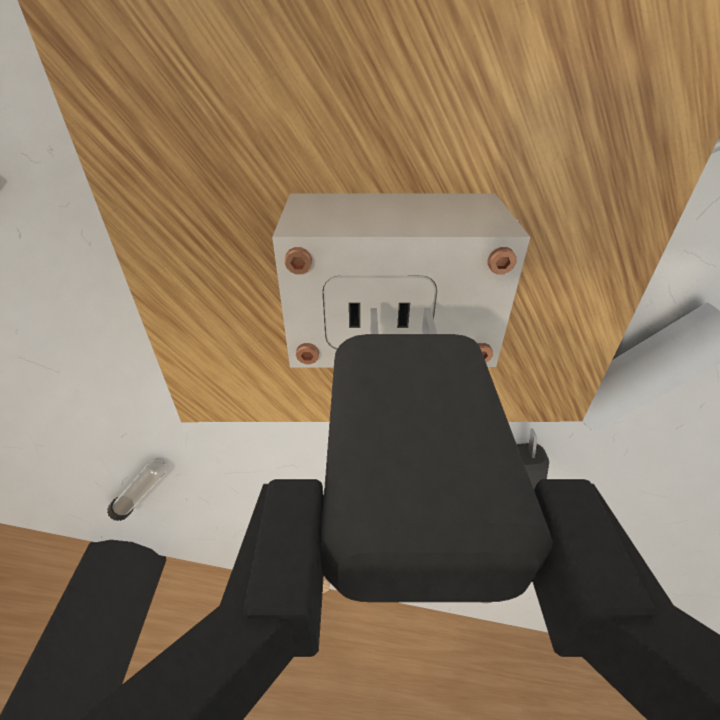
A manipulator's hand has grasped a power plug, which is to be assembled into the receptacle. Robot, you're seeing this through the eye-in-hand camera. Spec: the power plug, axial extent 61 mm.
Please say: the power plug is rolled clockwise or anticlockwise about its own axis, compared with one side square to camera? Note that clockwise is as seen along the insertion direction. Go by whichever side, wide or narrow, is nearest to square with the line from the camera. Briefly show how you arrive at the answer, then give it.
Across its leading end, its midline runs from (370, 318) to (429, 318)
Square to the camera, that would run from (370, 322) to (429, 313)
So it's rolled about 10° clockwise
So: clockwise
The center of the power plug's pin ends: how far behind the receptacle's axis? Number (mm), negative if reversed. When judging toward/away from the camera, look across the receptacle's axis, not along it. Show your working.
Leading end at (399, 318), receptacle at (379, 315)
Gap along the axis ≈ 6.4 mm
Pushed straight in, it lands at (397, 304)
Its miss has a component of 9.0 px toward the viewer
Scale that way ≈ 3.33 px/mm
Offset = 9.0 / 3.33 = 2.7 mm
So: -2.7
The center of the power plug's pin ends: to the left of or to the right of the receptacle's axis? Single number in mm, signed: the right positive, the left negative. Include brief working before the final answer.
Leading end at (399, 318), receptacle at (379, 315)
Gap along the axis ≈ 6.4 mm
Pushed straight in, it lands at (397, 304)
Its miss has a component of 19.7 px to the right
Scale that way ≈ 3.92 px/mm
Offset = 19.7 / 3.92 = 5.0 mm
So: 5.0
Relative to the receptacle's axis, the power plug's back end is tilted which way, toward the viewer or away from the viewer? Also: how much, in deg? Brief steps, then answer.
If it were straight, the power plug would be seen about 33° from end-on
It's seen about 33° from end-on
Its back end leans 33 - 33 = 0°
So: 0°
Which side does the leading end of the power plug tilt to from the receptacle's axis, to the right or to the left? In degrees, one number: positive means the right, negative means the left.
0
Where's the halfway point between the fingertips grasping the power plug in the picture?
(425, 505)
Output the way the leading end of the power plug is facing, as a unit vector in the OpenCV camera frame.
[0.00, -0.62, 0.78]
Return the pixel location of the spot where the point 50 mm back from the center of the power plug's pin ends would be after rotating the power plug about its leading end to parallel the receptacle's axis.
(425, 502)
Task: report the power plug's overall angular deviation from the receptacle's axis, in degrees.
0°
